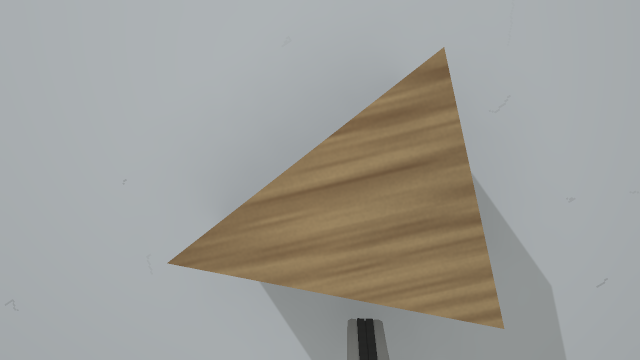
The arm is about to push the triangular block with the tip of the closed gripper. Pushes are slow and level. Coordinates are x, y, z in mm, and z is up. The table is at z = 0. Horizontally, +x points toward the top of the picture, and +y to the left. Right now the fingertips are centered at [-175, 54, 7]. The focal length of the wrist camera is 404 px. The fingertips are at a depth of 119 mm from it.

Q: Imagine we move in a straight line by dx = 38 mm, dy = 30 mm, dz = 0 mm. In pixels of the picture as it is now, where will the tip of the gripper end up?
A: [261, 196]

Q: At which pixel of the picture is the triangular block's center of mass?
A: [362, 202]

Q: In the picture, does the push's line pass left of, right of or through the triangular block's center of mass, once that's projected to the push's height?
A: Left of it

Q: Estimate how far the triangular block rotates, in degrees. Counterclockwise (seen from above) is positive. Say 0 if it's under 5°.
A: -25
